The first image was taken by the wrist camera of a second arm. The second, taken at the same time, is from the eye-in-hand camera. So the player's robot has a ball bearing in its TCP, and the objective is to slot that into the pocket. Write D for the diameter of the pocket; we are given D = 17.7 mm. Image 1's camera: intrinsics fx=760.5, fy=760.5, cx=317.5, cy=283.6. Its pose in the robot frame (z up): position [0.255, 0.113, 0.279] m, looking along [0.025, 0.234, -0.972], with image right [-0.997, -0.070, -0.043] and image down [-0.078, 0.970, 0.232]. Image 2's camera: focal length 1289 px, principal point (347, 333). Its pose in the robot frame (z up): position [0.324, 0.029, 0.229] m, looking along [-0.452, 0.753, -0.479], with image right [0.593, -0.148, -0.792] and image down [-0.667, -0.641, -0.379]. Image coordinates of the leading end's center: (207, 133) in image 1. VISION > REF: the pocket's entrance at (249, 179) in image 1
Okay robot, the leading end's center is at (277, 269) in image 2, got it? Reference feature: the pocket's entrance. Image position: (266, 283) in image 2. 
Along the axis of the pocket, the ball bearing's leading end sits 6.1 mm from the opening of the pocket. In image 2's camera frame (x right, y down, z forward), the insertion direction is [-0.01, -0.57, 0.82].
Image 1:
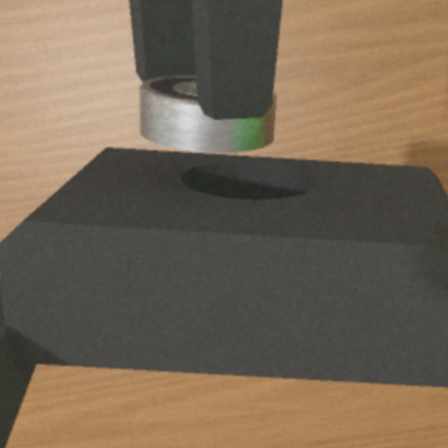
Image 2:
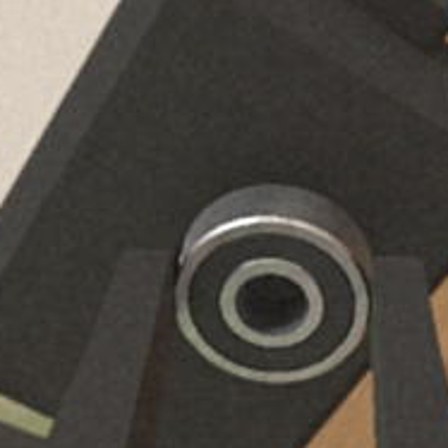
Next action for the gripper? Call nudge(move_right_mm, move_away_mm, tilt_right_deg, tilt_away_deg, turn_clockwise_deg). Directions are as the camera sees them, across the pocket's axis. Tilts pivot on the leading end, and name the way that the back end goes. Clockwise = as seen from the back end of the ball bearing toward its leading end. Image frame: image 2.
nudge(-0.9, 5.5, 2, -1, 0)
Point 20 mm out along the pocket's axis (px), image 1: (253, 19)
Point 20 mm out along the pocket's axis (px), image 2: (256, 416)
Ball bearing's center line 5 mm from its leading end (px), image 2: (272, 301)
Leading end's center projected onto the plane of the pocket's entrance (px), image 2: (279, 234)
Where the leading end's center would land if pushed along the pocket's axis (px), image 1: (207, 180)
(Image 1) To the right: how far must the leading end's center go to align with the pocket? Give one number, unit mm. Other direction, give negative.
+5.4
